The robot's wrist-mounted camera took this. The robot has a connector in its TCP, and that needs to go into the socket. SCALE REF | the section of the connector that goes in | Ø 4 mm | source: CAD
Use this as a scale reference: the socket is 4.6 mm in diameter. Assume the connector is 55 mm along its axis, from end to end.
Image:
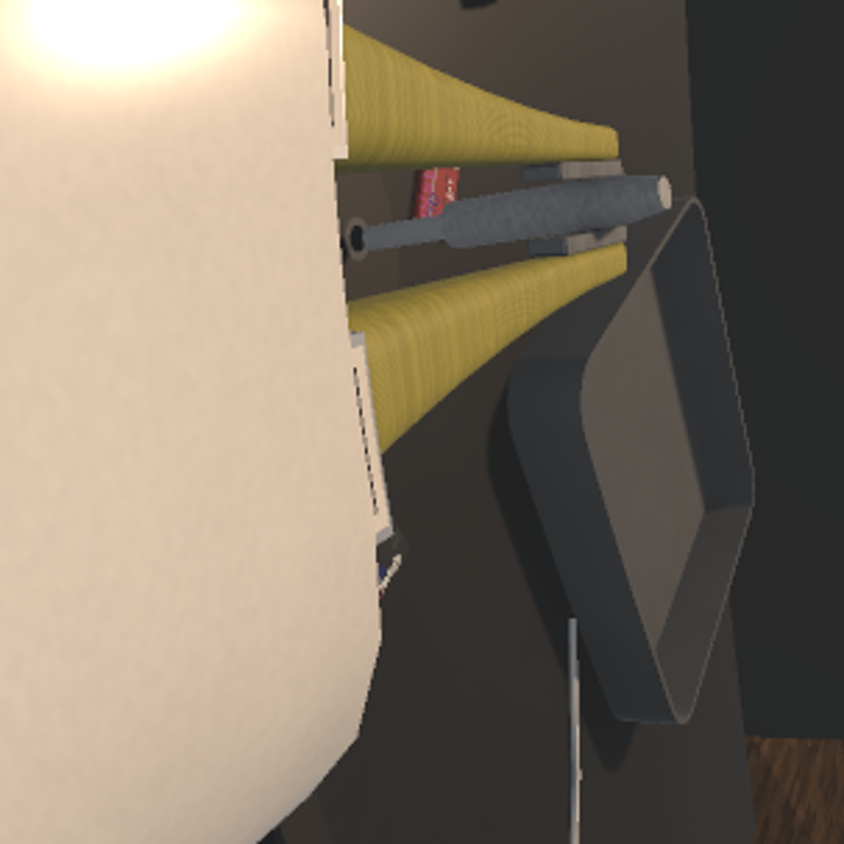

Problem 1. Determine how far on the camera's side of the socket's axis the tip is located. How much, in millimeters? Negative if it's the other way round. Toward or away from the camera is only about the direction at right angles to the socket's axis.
1.6

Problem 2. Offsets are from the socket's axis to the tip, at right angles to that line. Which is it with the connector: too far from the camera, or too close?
Too close to the camera, 1.6 mm.

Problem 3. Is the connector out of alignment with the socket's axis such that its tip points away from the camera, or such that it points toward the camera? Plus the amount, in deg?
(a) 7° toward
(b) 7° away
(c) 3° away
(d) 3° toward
c

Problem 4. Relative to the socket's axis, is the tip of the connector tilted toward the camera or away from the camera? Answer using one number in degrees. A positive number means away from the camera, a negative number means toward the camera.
3
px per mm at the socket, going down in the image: 5.9
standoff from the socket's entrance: 3.2 mm
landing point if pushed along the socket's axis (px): (352, 239)
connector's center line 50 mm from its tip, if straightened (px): (641, 221)
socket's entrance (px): (357, 238)
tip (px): (367, 238)
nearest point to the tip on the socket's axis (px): (372, 237)
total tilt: 5°
